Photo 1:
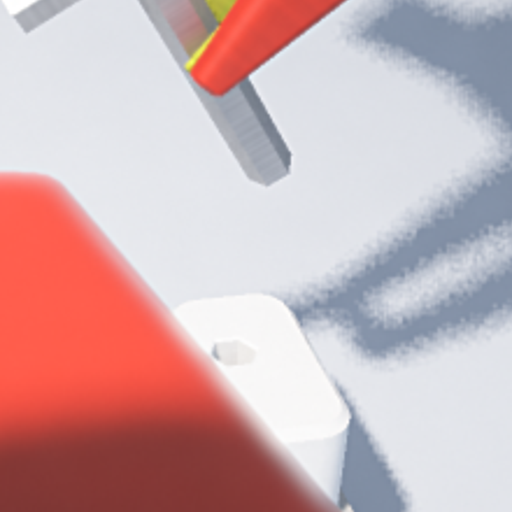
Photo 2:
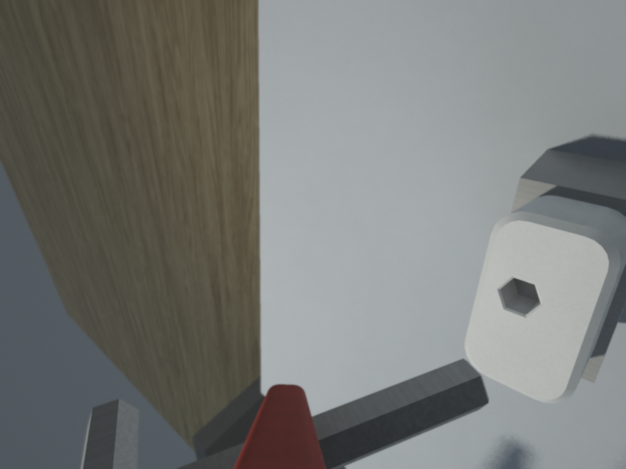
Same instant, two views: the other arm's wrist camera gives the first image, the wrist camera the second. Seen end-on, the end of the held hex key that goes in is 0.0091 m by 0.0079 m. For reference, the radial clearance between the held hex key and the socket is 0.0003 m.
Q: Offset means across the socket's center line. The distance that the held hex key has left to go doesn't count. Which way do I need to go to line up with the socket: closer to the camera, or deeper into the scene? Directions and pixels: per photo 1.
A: Closer to the camera.
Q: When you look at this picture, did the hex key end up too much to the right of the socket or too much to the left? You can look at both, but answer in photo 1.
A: right
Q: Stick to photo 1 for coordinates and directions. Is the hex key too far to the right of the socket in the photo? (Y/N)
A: Y
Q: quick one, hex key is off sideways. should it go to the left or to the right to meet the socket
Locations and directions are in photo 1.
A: to the left
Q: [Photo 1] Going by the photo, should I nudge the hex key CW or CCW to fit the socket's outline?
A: Nudge it 2.6° CW.
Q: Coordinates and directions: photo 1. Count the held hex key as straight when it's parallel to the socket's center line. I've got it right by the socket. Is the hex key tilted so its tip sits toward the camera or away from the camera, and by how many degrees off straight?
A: Tip away from the camera, 25.7°
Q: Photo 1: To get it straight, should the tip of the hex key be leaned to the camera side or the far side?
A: Lean it 25.7° to the camera side.
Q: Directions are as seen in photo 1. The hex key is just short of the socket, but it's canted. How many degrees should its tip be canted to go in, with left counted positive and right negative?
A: +22.8°
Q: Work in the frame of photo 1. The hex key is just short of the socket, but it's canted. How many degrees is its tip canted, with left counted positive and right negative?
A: -22.8°
